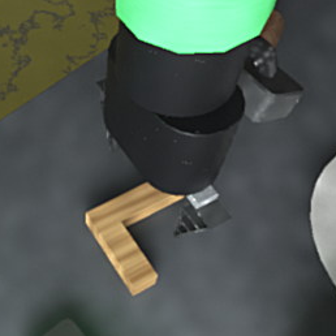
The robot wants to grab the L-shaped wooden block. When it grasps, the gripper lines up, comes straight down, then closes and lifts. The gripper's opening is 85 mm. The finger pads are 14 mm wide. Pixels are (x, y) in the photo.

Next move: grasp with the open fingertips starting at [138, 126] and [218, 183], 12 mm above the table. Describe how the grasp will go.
It's held firmly, and lifts cleanly.
